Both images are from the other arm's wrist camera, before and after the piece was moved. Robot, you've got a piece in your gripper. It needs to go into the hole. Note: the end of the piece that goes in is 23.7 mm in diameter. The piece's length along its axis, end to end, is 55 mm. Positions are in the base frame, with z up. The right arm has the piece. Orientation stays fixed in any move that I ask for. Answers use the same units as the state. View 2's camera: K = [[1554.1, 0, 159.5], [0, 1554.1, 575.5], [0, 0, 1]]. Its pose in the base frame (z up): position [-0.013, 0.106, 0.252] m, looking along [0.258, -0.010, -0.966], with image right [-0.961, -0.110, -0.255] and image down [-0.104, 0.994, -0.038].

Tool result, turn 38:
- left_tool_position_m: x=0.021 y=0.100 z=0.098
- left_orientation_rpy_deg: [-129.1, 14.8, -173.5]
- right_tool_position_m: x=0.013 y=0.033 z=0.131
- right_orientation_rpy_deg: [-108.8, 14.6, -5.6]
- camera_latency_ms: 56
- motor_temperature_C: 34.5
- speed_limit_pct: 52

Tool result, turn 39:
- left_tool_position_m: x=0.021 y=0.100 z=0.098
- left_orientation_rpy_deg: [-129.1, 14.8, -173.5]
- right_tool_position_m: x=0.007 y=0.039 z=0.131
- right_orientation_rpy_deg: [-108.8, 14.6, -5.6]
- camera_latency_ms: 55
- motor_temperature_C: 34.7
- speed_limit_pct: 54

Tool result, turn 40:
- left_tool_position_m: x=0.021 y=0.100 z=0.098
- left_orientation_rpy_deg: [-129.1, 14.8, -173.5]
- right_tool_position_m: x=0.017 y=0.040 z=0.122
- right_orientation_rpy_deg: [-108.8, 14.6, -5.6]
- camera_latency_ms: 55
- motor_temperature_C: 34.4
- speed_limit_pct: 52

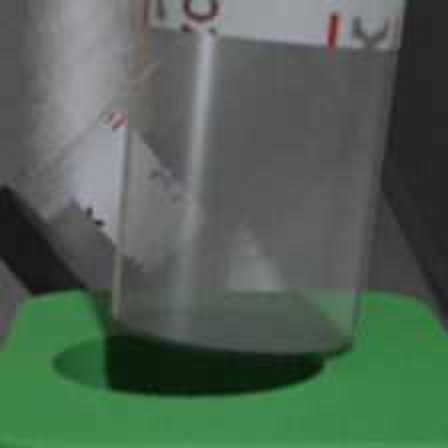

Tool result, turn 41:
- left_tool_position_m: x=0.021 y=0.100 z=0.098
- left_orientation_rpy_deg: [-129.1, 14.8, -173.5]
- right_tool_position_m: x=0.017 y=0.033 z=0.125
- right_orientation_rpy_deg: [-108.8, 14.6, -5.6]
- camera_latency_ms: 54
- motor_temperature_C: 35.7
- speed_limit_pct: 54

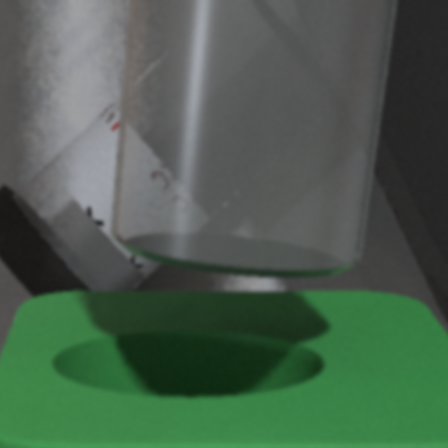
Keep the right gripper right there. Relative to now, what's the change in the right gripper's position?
x=0.000 y=0.000 z=0.000
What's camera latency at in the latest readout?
54 ms
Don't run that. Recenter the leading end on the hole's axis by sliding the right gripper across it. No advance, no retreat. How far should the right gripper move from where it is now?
x=0.002 y=0.003 z=0.008
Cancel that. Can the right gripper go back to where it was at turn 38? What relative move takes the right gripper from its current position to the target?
x=-0.004 y=0.000 z=0.006
